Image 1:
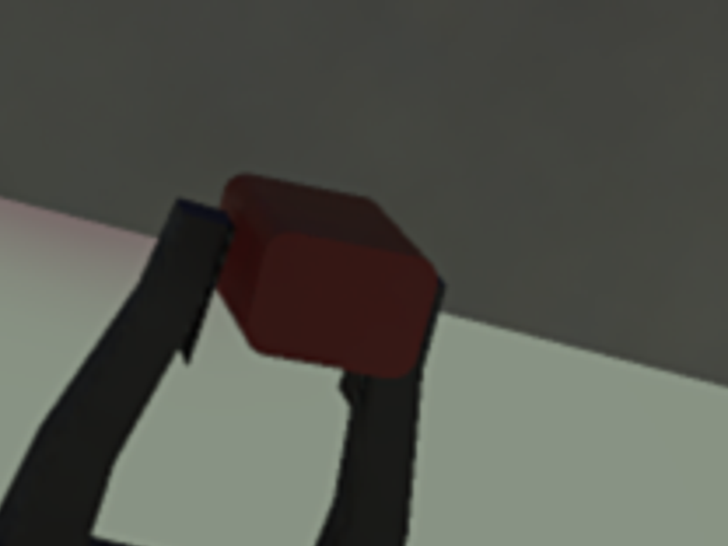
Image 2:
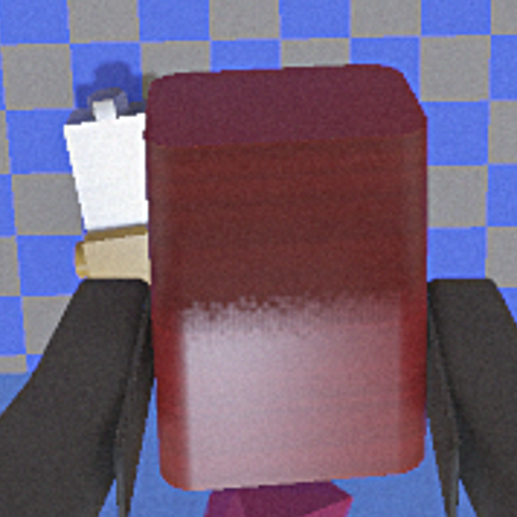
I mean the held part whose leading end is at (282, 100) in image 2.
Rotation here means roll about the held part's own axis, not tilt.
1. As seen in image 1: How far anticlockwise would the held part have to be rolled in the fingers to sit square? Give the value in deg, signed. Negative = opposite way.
-5
